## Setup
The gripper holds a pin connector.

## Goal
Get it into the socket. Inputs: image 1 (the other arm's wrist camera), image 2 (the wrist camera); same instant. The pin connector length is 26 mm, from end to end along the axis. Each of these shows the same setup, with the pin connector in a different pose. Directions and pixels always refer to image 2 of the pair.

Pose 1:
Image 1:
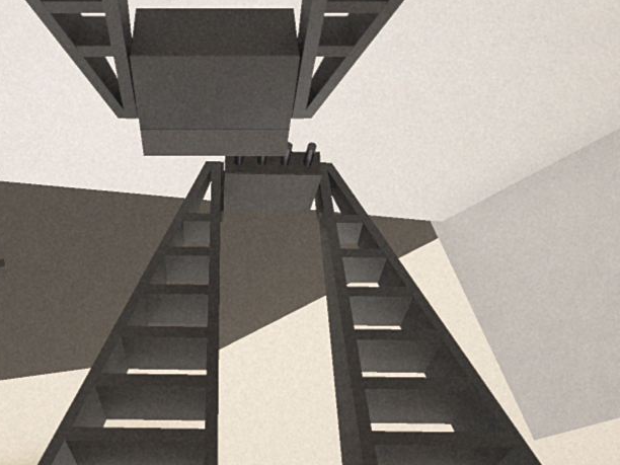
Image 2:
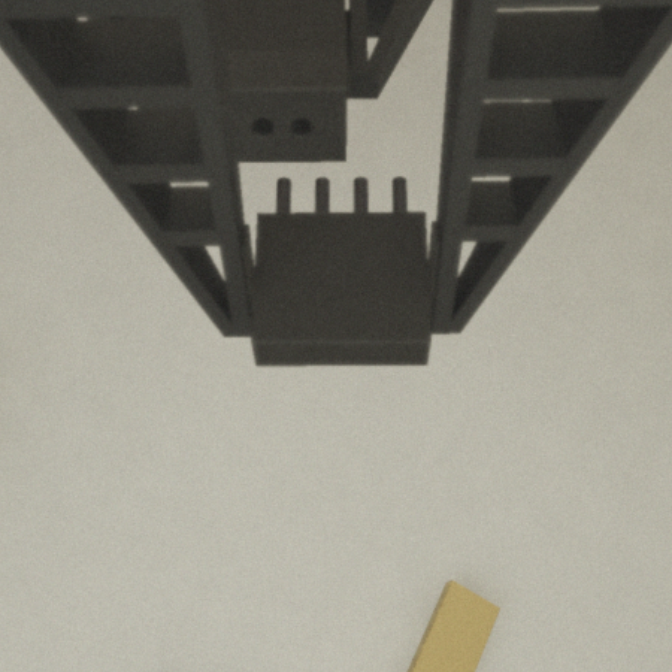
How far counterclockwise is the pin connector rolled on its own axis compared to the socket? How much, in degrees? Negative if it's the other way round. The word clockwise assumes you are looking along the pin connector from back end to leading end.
+1

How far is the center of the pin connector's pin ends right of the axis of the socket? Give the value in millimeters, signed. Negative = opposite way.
+13.2

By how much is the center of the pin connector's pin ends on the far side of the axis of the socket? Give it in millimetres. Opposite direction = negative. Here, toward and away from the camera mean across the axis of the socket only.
+2.2
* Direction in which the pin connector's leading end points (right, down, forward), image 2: [0.01, -0.91, 0.42]

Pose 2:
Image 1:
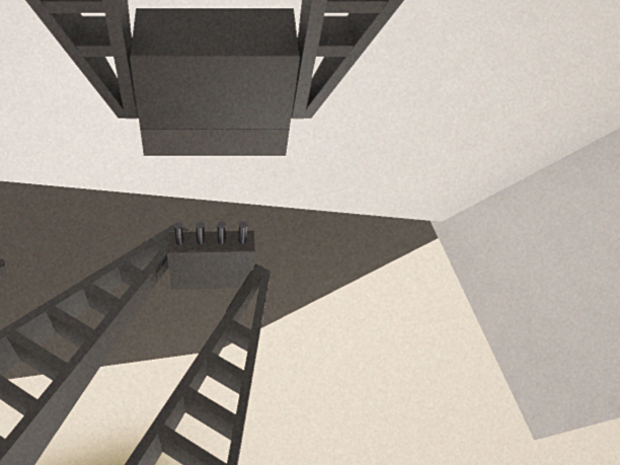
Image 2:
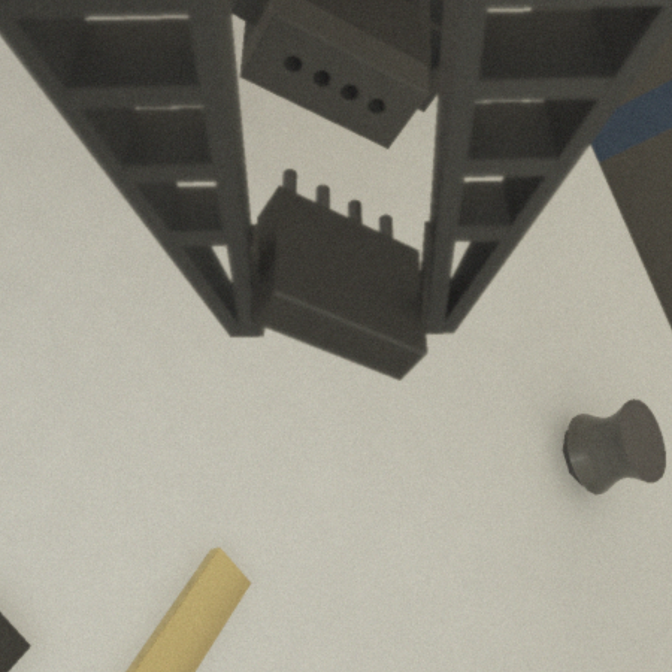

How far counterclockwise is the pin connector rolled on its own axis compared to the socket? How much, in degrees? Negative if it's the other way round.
-1

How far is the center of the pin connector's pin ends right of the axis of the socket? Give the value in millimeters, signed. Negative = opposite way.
+0.3

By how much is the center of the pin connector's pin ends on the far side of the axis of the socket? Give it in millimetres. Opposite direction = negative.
-2.3
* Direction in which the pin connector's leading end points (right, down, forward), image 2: [0.00, -0.79, 0.61]

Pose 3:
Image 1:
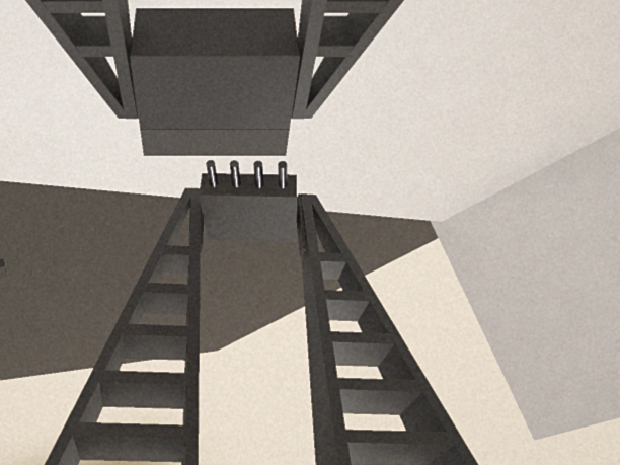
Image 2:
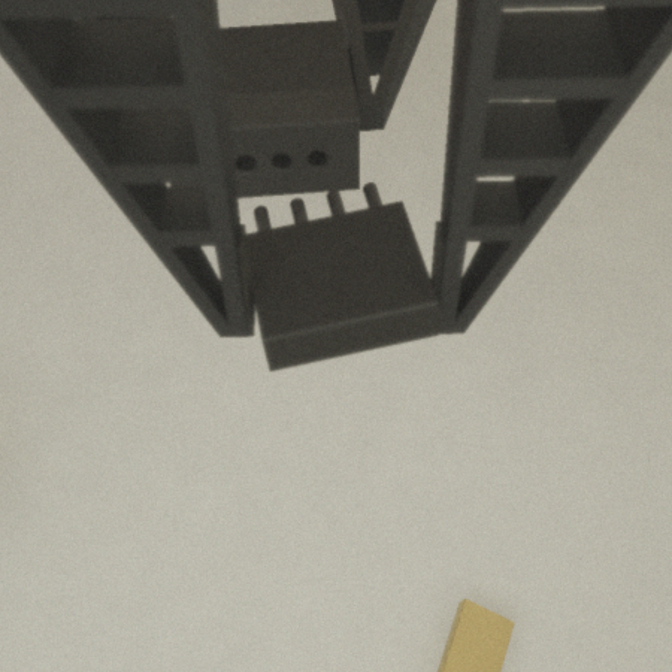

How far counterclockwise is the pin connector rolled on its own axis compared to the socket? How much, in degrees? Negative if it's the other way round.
+5

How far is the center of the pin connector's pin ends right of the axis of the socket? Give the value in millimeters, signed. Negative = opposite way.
+6.6

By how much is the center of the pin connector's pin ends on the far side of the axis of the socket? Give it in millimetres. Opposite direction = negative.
-0.2
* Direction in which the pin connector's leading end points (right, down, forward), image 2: [-0.18, -0.78, 0.60]

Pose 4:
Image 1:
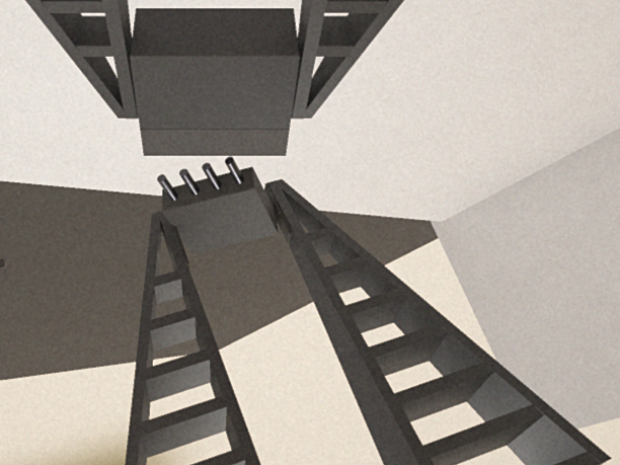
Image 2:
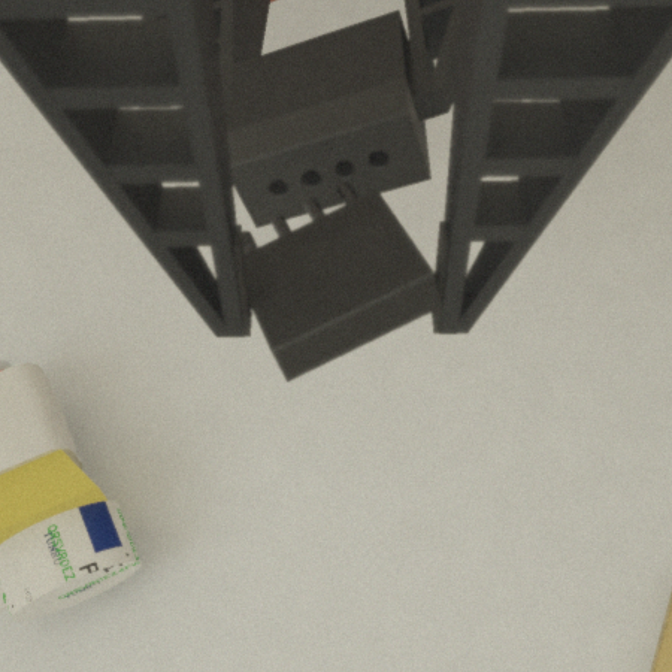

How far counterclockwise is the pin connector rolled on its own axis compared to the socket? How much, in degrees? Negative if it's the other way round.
-2

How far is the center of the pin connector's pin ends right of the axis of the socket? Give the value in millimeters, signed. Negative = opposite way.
-4.7

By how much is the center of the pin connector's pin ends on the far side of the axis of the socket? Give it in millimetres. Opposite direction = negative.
-0.5
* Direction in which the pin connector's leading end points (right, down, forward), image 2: [-0.32, -0.68, 0.66]
